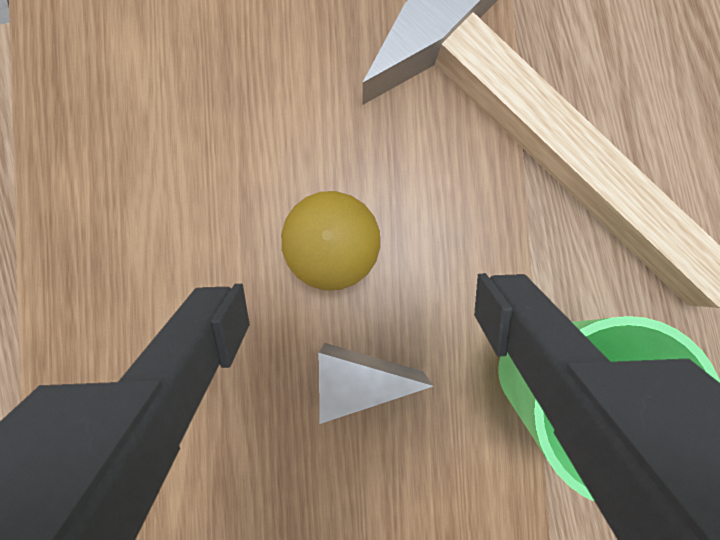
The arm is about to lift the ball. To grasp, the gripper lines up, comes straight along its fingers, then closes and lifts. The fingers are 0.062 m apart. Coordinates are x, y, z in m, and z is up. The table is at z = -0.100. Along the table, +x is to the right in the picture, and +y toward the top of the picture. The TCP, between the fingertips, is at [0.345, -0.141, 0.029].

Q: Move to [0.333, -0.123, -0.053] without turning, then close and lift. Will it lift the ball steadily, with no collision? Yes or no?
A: No

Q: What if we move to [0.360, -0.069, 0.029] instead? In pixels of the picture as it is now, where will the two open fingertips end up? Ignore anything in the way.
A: [304, 44] and [528, 35]

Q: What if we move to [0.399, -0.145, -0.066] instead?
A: [406, 303] and [529, 298]

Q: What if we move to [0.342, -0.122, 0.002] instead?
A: [259, 244] and [441, 237]

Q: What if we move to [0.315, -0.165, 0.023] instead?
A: [145, 389] and [363, 380]

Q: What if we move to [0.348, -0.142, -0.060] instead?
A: [303, 297] and [428, 292]

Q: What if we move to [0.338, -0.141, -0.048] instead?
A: [278, 294] and [412, 289]

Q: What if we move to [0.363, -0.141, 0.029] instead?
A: [312, 304] and [541, 294]
